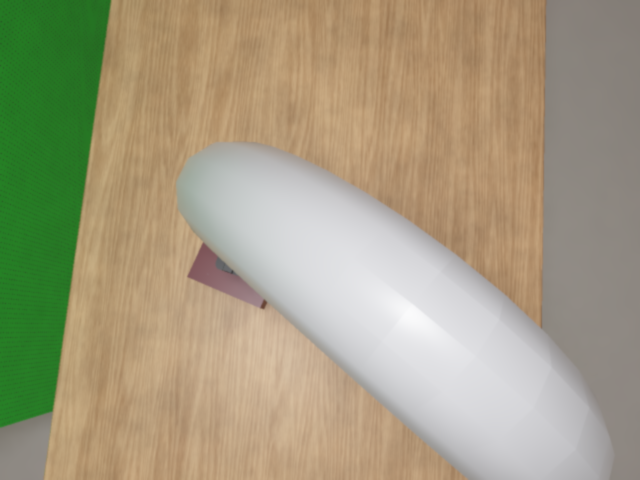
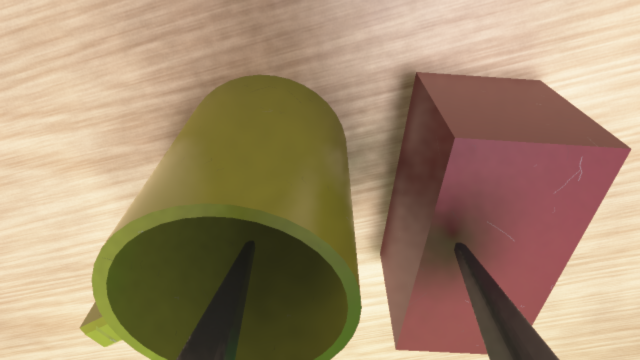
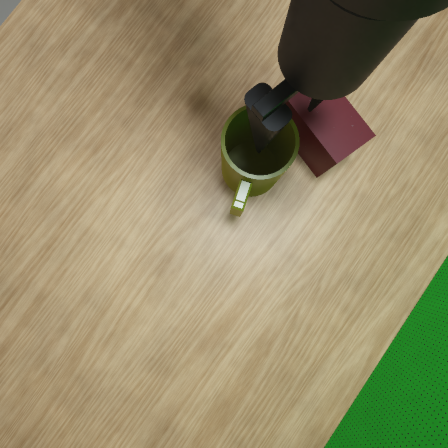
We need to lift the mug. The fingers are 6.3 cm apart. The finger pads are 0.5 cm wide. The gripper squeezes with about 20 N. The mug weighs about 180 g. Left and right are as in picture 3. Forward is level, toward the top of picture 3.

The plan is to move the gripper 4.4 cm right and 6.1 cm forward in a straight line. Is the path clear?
No.
